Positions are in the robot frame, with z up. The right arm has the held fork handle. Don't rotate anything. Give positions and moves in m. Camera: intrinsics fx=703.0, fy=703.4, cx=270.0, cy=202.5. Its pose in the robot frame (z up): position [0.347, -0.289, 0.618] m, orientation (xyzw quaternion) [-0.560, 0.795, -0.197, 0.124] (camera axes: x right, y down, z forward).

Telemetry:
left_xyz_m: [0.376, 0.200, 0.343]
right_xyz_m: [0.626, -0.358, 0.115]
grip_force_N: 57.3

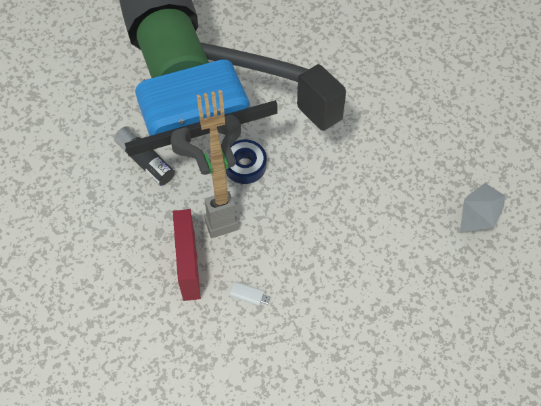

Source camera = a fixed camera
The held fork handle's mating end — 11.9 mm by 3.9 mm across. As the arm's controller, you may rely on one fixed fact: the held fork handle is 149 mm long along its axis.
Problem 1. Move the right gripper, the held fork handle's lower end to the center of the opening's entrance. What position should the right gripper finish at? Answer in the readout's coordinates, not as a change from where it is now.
[0.630, -0.357, 0.111]
